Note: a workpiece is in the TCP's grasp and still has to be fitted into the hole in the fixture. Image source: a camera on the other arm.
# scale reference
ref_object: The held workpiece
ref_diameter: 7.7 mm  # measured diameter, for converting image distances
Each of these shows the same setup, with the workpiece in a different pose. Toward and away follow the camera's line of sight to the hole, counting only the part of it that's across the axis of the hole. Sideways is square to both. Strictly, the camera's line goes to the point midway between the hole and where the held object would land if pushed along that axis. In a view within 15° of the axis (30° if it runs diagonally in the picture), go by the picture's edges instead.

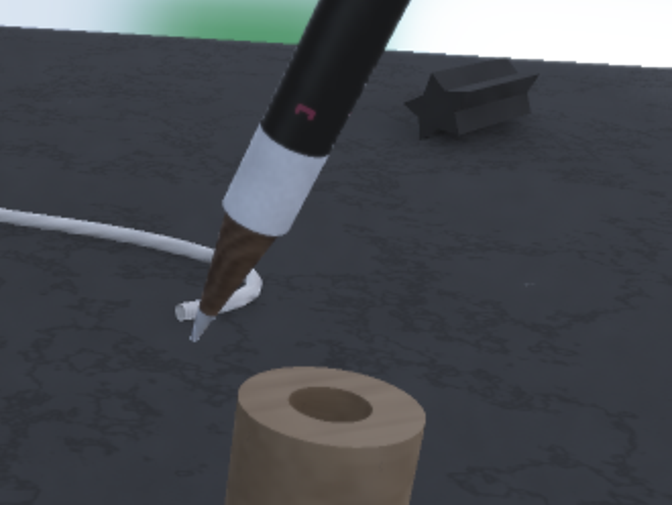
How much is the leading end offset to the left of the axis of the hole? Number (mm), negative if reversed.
16
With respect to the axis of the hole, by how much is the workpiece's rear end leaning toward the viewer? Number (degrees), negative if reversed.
11
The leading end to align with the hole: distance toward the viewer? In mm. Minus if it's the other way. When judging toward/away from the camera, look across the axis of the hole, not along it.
9
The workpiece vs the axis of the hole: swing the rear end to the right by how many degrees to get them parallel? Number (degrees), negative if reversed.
-18
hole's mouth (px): [330, 404]

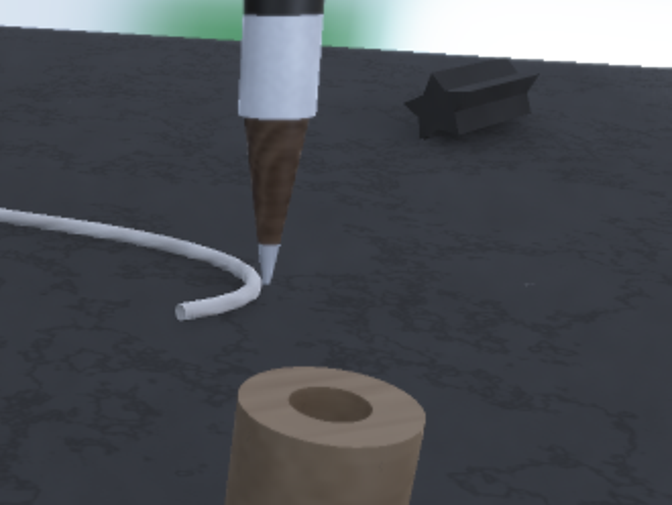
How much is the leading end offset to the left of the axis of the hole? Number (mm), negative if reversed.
8
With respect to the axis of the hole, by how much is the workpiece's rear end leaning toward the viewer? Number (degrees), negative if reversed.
-3
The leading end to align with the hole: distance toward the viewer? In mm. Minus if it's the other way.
2
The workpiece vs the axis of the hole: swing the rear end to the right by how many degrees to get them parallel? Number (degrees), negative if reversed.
4
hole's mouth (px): [330, 404]

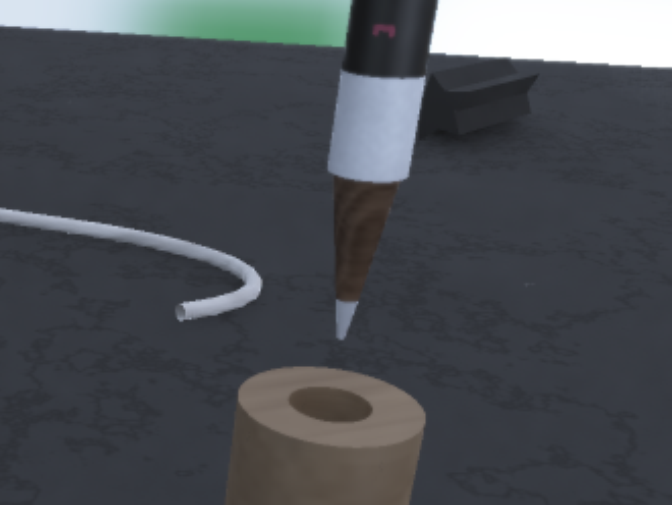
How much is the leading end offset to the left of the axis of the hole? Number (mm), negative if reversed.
0
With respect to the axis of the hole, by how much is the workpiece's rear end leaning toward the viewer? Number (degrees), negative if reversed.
0
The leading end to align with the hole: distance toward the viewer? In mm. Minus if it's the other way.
0
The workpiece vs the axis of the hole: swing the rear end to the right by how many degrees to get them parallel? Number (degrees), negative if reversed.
0
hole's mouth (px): [330, 404]

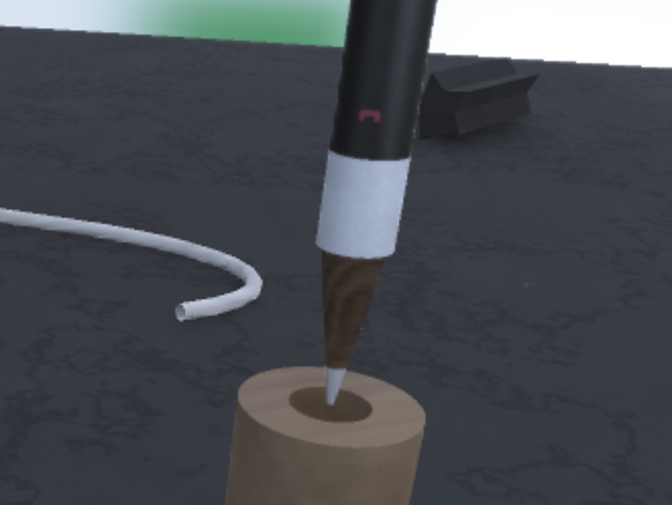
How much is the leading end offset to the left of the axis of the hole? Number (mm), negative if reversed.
0
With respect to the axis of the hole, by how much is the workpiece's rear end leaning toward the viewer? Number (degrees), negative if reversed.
0
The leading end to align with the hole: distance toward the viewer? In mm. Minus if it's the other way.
0
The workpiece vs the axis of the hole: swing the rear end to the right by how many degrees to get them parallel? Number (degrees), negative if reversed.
0
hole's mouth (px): [330, 404]

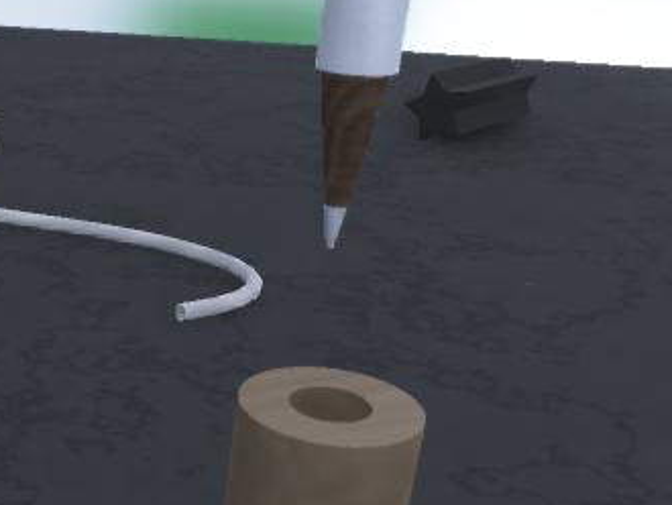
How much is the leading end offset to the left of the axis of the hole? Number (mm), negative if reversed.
3
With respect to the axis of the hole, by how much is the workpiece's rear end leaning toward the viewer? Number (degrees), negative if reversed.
0
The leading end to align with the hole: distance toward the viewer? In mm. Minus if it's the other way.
0
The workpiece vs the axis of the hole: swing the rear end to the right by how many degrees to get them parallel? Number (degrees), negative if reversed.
0
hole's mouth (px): [330, 404]

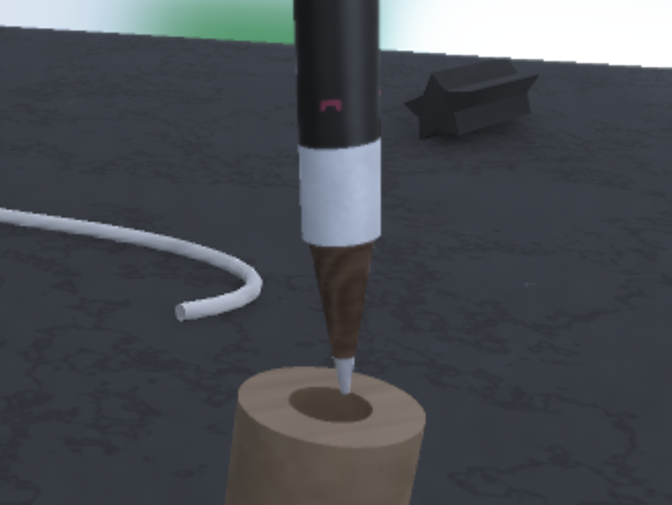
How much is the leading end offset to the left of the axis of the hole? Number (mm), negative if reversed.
-1
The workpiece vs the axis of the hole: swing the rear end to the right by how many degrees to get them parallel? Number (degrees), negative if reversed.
9
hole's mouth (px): [330, 404]

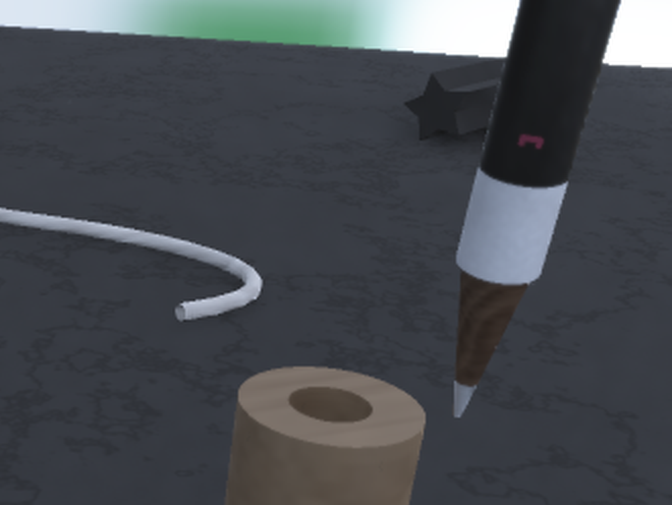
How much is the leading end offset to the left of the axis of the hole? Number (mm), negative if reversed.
-13
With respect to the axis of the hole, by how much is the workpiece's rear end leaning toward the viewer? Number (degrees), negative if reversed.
9
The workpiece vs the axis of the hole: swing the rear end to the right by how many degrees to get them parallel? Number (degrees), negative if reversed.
-2
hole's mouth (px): [330, 404]

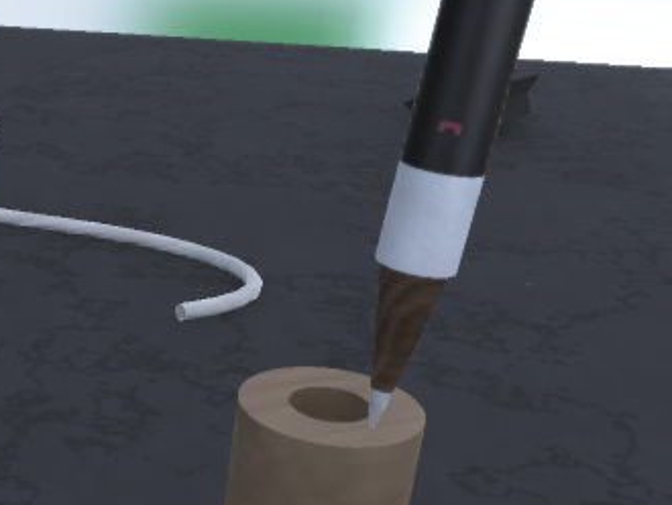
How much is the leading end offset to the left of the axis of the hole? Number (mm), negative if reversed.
-4
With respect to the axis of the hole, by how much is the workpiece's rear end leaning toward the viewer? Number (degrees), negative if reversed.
-2
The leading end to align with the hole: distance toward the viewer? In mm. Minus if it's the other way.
-4
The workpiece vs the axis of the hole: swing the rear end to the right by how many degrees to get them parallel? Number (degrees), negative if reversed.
-4
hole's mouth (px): [330, 404]
